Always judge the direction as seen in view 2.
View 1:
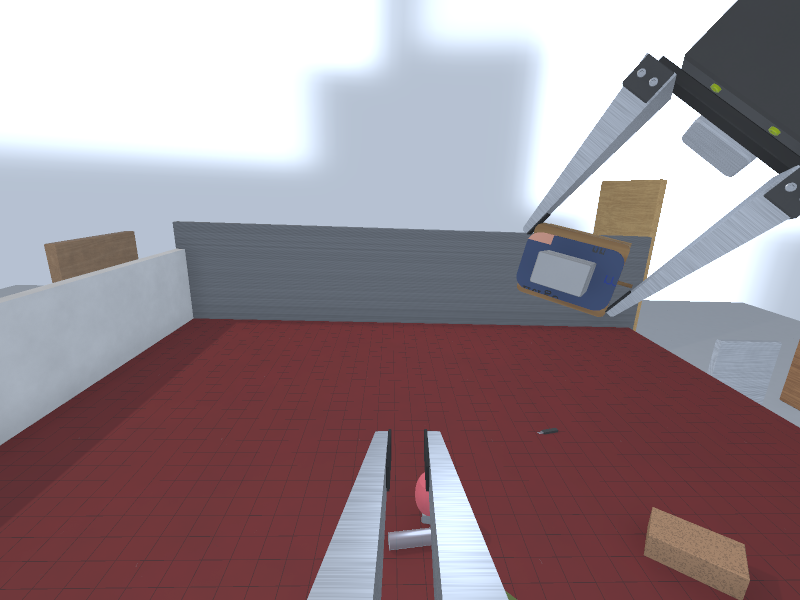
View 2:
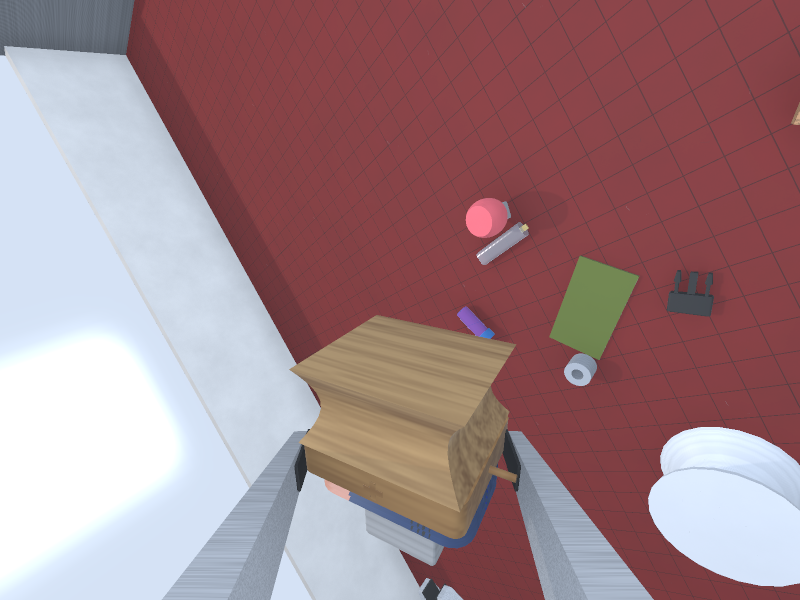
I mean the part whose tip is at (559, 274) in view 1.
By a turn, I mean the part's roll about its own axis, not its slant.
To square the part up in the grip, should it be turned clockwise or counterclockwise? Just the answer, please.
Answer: counterclockwise
